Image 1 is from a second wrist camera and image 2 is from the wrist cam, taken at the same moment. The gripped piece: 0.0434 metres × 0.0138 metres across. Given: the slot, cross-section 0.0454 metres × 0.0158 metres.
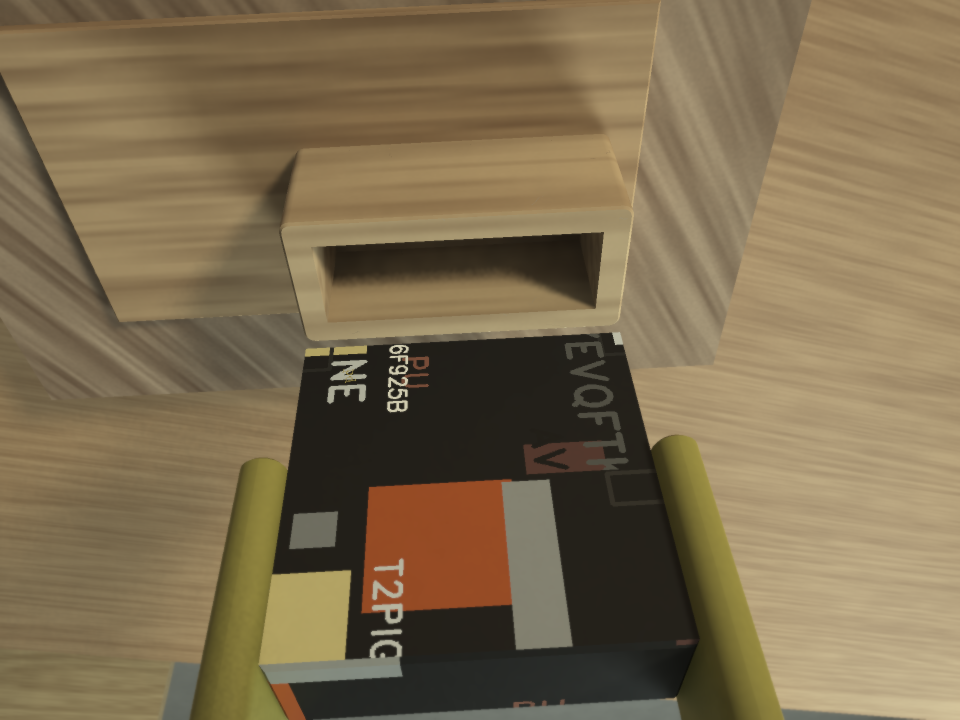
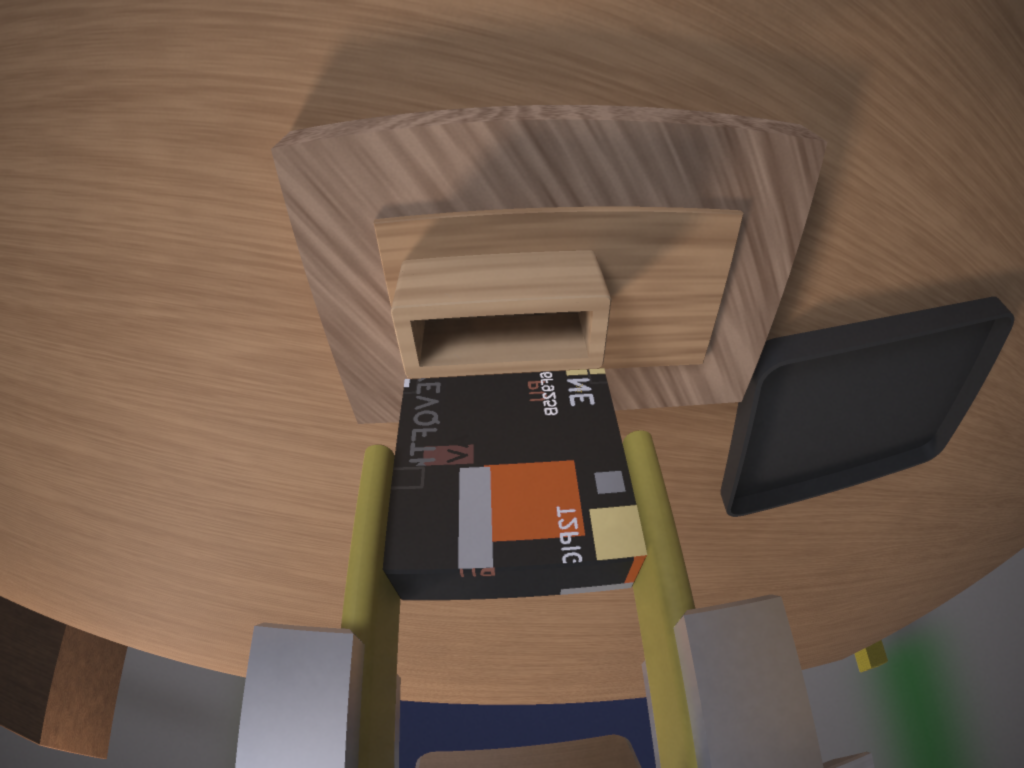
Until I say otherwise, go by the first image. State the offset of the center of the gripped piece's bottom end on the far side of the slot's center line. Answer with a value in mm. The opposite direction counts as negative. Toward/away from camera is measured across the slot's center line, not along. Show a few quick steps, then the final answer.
The first image: leading end at [465, 372], slot at [459, 279]
The second image: leading end at [505, 393], slot at [502, 339]
Let g be the gap along the axis, d the offset away from the first image's camera, and s the offset to the right in the first image
s ≈ 0.0 mm
In the first image it looks 13.4 mm out along the axis: 0.63 g + 0.77 d = 13.4
In the second image it looks 12.2 mm out along the axis: 0.65 g - 0.76 d = 12.2
Solving: g = 20.0 mm, d = 1.0 mm
Final answer: 1.0
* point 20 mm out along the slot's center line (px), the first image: [464, 367]
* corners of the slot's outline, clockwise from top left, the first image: [310, 247], [604, 232], [595, 308], [327, 322]
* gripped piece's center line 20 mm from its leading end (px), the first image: [471, 485]
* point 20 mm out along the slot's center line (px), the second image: [505, 396]
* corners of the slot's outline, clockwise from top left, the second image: [409, 320], [593, 310], [588, 357], [419, 366]
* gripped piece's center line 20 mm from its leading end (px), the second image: [509, 466]
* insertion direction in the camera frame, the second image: [-0.05, -0.71, 0.70]
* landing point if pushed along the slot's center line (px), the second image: [502, 336]
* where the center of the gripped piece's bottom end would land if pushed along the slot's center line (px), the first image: [460, 283]
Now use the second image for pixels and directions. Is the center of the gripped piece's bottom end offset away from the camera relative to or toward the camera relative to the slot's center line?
toward
